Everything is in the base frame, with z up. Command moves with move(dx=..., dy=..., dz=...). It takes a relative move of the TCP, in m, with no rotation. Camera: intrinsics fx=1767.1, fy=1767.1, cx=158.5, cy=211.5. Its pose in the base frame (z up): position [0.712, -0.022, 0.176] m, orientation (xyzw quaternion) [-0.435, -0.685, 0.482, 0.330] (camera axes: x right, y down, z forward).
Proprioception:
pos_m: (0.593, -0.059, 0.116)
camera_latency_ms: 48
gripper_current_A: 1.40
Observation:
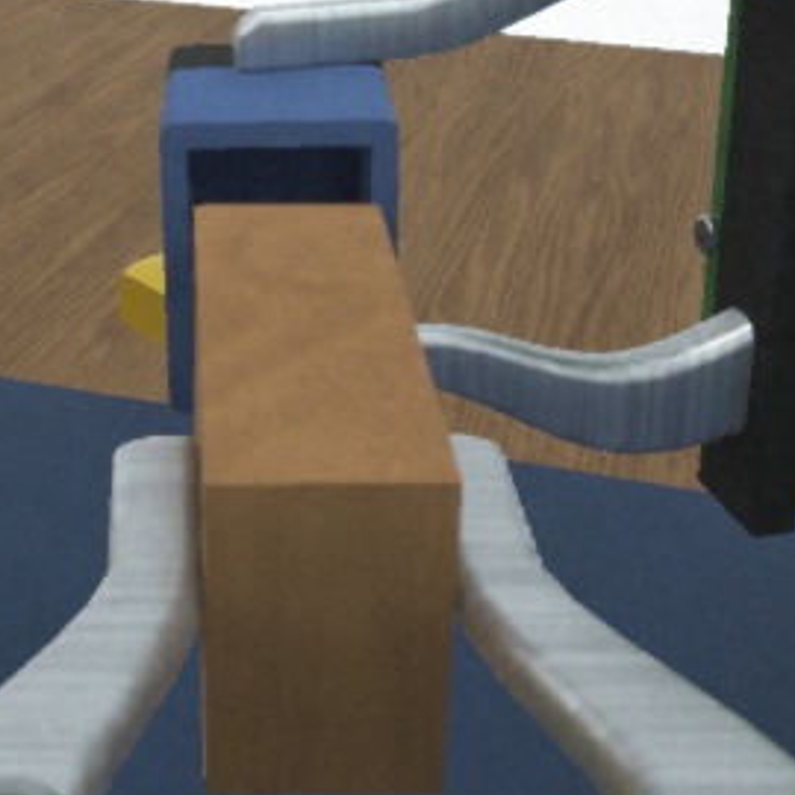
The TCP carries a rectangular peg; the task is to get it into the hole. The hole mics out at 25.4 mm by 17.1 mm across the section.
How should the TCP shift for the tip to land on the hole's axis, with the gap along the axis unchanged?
move(dx=0.000, dy=0.000, dz=0.003)
